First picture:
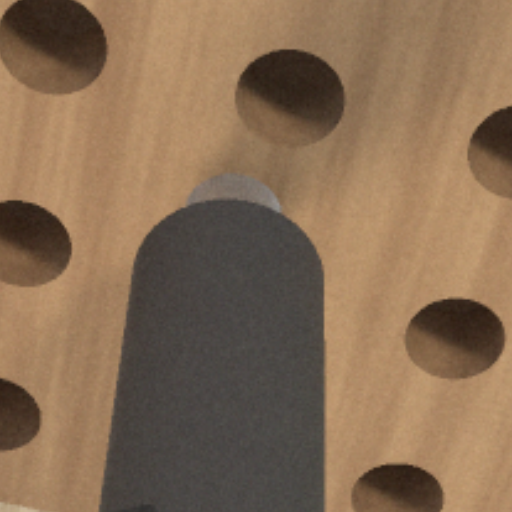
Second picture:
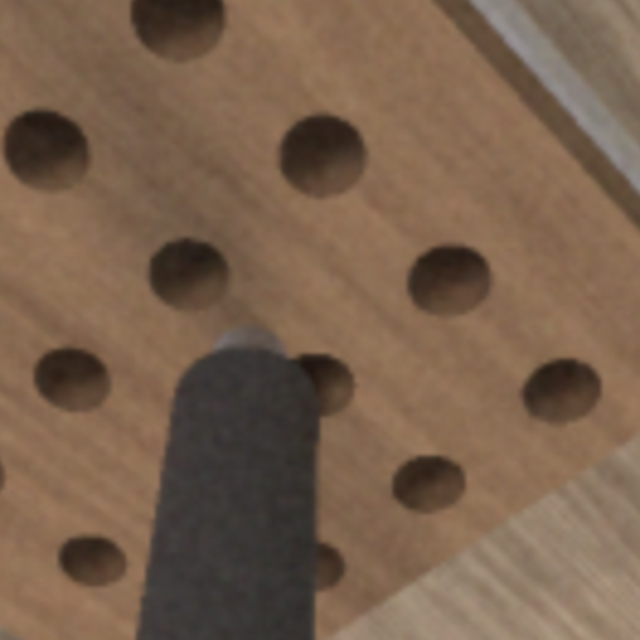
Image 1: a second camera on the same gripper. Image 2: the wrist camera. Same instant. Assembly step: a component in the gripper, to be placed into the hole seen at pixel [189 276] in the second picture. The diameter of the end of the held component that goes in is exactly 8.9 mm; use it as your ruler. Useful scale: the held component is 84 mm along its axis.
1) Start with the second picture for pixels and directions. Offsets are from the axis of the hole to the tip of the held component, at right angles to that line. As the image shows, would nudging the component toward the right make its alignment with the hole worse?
Yes

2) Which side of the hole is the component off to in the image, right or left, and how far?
Right, 8.0 mm

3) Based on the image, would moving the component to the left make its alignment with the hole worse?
No

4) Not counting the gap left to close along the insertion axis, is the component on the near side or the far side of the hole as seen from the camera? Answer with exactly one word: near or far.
far

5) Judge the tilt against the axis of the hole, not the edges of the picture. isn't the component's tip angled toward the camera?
no

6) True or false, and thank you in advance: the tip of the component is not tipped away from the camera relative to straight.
False
